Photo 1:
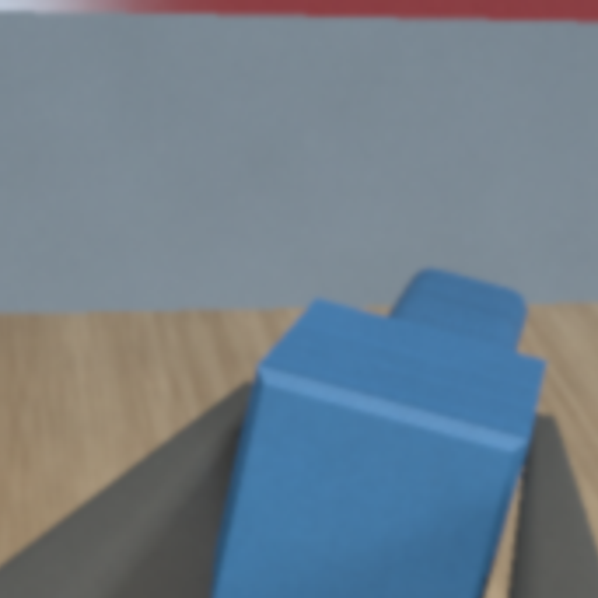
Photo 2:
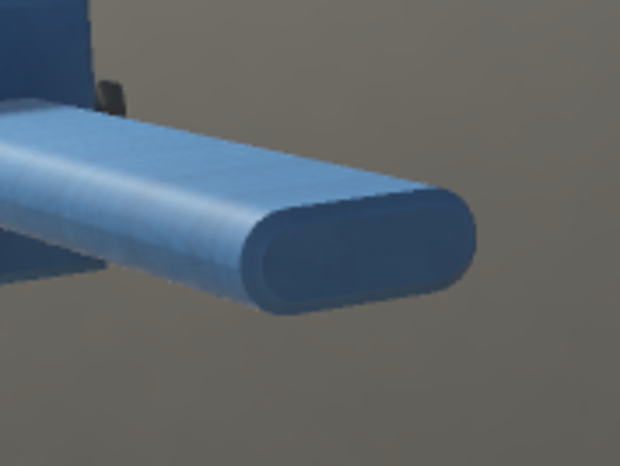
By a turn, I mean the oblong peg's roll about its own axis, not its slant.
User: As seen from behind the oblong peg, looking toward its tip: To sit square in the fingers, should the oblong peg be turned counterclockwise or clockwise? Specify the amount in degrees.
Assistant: Counterclockwise, 9°
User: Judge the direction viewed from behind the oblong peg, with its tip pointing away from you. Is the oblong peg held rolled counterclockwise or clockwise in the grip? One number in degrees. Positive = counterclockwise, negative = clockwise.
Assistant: -9
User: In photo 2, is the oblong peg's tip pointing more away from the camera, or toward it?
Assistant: Toward
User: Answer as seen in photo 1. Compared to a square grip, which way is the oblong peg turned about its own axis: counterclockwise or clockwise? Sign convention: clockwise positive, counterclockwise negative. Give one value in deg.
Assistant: 9
